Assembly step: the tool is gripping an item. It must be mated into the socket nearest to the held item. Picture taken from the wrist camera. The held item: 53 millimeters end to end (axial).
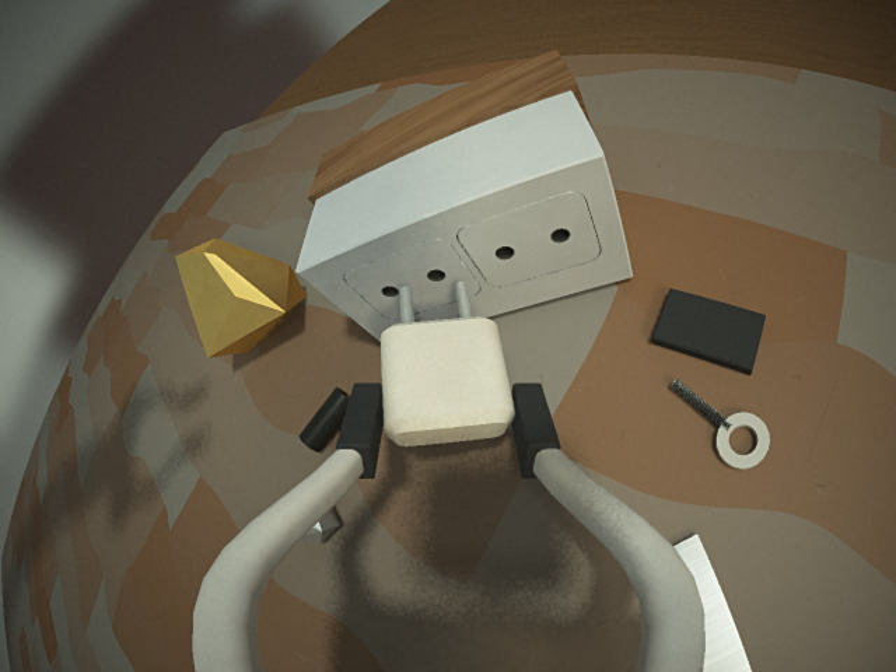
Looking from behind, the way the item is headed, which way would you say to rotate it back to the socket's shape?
Counterclockwise.

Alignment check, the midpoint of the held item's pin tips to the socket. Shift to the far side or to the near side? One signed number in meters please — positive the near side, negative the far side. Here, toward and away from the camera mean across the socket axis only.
-0.0034

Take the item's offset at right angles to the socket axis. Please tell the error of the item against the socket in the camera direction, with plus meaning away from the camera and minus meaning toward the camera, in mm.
-3.4 mm

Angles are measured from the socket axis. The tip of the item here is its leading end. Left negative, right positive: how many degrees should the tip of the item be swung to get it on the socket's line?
6°

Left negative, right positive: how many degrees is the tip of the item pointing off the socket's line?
-6°

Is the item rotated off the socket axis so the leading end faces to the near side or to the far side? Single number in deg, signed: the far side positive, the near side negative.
1

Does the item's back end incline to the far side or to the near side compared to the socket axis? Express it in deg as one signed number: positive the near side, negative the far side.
1

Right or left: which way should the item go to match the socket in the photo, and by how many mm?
Left, 7.1 mm

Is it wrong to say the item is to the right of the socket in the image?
No
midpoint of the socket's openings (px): (412, 283)
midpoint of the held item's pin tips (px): (433, 286)
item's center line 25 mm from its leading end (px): (440, 348)
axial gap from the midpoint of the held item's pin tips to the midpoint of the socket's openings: 0.0037 m
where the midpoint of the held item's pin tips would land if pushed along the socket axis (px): (433, 278)
